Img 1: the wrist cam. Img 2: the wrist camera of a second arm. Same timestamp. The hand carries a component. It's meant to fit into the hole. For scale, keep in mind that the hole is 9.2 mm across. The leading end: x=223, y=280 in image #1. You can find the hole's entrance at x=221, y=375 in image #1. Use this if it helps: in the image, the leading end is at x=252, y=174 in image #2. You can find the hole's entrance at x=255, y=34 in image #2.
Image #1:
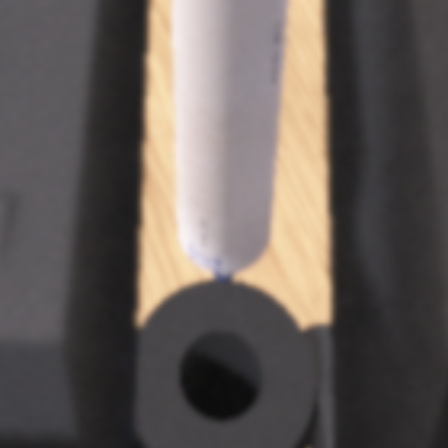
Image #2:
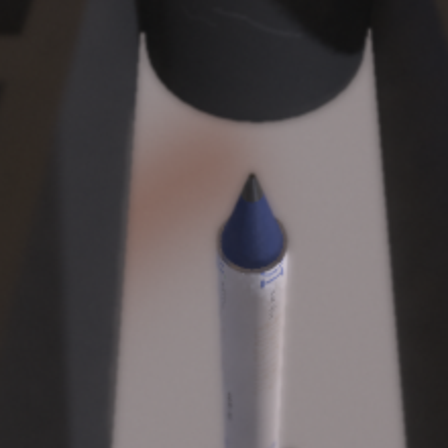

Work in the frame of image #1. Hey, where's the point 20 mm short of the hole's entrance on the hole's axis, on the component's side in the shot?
x=223, y=301
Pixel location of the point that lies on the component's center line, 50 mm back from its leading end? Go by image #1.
x=230, y=20
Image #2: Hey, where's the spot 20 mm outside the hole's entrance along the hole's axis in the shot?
x=253, y=163
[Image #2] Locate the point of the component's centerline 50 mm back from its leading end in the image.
x=251, y=385
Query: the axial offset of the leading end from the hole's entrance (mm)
23.1 mm
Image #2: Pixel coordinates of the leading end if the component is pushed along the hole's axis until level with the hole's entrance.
x=253, y=28
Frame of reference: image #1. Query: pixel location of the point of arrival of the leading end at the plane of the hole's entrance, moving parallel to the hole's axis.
x=221, y=368
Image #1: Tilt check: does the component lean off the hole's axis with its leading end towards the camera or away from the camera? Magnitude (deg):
Away, 1 deg
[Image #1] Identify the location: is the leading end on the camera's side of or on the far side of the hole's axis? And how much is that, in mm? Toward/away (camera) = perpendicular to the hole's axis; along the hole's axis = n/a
Far side, 0.7 mm
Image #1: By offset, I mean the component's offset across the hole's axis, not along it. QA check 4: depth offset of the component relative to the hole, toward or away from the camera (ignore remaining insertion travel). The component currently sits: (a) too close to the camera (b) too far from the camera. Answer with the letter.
b
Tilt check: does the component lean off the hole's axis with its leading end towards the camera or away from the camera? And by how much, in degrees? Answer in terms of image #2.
Away, 1 deg
